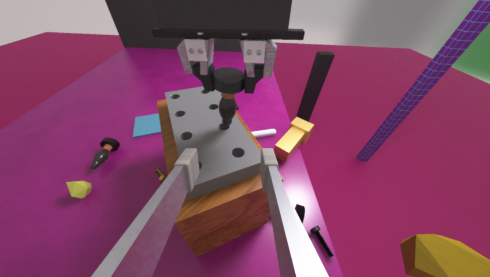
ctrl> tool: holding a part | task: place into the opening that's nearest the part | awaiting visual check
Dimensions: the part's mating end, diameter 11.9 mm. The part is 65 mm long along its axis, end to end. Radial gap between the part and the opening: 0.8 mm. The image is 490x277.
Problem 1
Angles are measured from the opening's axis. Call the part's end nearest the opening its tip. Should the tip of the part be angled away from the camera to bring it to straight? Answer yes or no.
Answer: no
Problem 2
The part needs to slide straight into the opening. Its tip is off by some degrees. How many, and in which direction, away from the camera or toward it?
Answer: 3 degrees, away from the camera.
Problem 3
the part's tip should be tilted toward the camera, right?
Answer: yes
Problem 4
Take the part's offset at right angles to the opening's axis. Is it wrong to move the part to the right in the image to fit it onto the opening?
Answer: Yes
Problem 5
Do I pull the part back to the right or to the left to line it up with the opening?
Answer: left
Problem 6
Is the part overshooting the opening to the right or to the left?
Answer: right
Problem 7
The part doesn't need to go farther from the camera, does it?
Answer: Yes, it does.
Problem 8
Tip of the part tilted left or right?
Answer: Left
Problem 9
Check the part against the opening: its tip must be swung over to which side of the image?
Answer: Right
